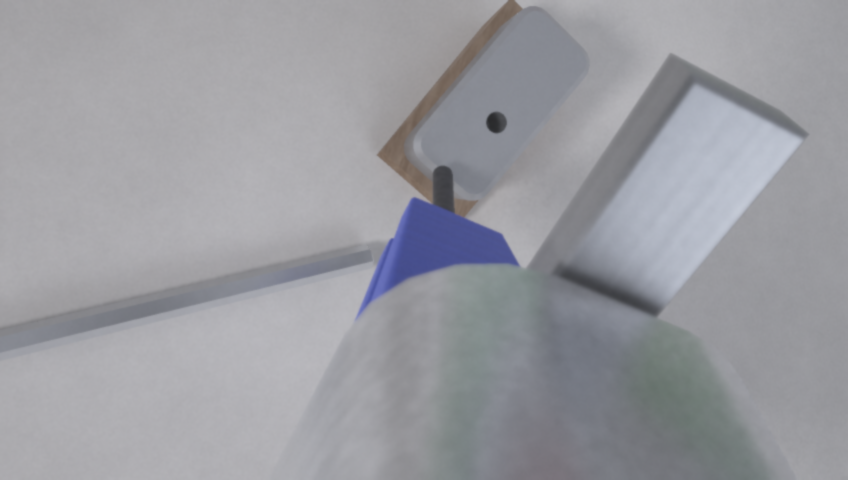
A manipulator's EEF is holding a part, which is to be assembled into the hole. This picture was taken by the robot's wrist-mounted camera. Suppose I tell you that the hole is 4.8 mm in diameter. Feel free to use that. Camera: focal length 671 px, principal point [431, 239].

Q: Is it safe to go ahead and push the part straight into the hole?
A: No. Tilt the part's back end 10° right and 27° toward the top of the picture, pivoting on its leading end. Shift the part 13.0 mm right and 11.4 mm toward the top of the picture. Then push it straight in.

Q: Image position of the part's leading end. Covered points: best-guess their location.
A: [442, 173]

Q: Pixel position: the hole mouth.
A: [496, 122]

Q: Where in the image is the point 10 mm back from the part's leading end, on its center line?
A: [443, 195]

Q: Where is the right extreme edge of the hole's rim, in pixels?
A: [506, 122]

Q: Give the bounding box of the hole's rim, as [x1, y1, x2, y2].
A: [486, 111, 506, 133]

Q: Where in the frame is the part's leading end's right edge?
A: [450, 174]

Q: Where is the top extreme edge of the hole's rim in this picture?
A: [496, 111]

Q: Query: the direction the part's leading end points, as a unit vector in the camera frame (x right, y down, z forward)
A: [0.00, -0.53, 0.85]

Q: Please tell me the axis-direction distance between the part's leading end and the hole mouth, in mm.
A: 3.6 mm

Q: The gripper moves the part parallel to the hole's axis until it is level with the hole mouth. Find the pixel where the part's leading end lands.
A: [439, 173]
